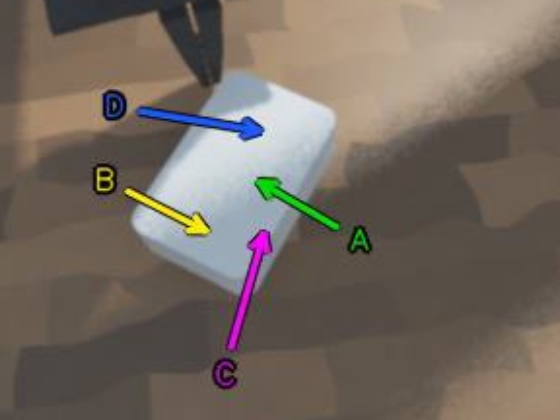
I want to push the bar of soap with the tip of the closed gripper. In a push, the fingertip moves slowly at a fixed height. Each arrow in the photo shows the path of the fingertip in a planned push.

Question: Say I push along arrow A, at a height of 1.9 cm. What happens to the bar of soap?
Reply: It slides along with almost no turn.
